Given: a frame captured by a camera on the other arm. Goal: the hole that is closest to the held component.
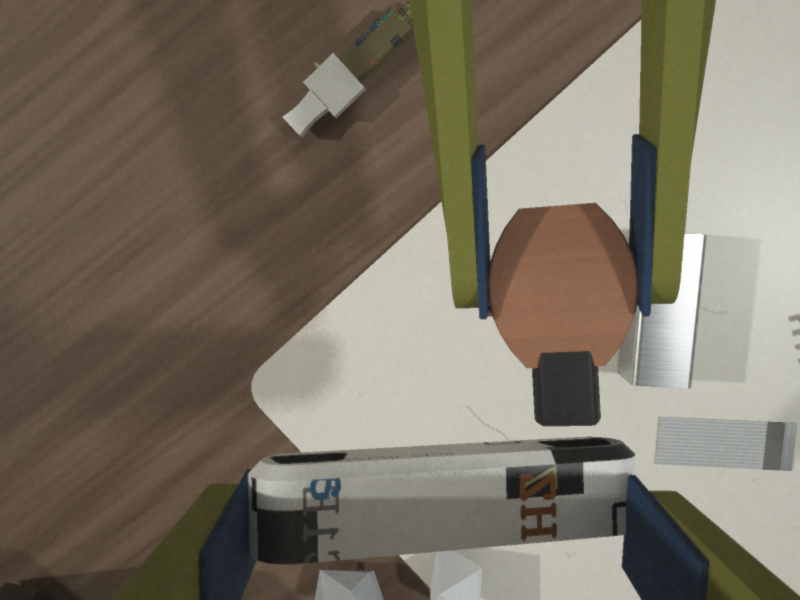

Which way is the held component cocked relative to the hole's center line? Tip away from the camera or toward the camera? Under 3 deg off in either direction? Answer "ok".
ok

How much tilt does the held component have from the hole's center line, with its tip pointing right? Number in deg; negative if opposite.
2

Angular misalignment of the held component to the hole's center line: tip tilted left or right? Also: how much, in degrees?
right, 2 deg

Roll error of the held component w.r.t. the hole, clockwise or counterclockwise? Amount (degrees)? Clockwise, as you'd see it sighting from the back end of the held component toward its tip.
clockwise, 22 deg
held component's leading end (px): (568, 423)
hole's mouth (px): (577, 442)
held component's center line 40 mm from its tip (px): (557, 219)
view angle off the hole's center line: 80 deg
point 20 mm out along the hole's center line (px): (574, 339)
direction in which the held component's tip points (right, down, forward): [0.05, 1.00, -0.01]
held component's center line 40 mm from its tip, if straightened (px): (563, 220)
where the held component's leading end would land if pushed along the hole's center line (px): (568, 442)
